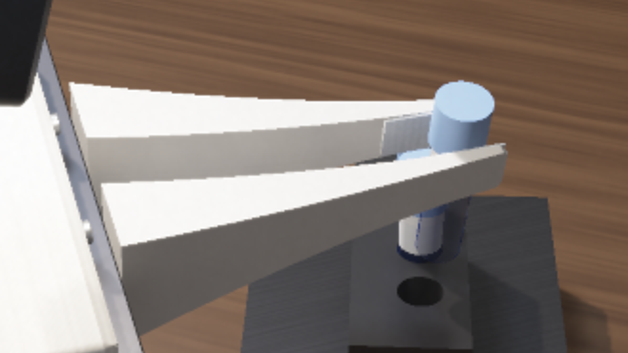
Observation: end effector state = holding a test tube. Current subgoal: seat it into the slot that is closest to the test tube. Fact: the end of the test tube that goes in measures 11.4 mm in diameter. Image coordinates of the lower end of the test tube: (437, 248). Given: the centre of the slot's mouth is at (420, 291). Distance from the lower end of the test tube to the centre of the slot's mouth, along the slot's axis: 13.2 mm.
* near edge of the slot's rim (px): (419, 306)
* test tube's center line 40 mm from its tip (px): (458, 132)
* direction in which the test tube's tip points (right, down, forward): [-0.05, 0.68, 0.74]
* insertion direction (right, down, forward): [0.01, 0.79, 0.61]
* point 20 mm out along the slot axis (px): (424, 229)
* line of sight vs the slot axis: 51°
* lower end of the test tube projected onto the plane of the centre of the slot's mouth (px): (434, 288)
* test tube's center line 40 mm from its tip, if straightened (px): (446, 114)

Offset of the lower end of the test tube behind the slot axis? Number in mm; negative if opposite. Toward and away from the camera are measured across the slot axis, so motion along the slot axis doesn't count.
1.5

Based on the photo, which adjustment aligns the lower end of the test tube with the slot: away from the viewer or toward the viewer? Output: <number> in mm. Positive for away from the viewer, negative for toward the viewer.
-1.5

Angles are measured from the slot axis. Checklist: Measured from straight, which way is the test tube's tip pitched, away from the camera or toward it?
The tip is pitched 9° away from the camera.

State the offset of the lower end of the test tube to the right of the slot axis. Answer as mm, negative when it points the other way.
3.6

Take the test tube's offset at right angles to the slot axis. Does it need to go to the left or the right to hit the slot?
left
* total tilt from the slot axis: 10°
